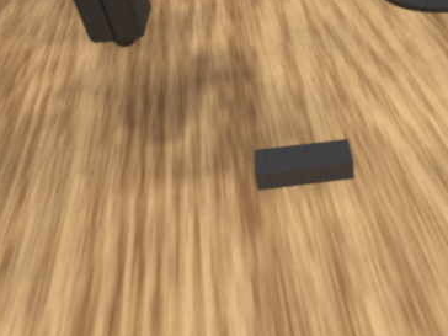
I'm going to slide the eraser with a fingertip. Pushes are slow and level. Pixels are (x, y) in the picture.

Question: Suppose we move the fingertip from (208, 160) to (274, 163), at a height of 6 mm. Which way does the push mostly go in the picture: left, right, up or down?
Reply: right

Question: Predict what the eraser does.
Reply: It slides along with almost no turn.
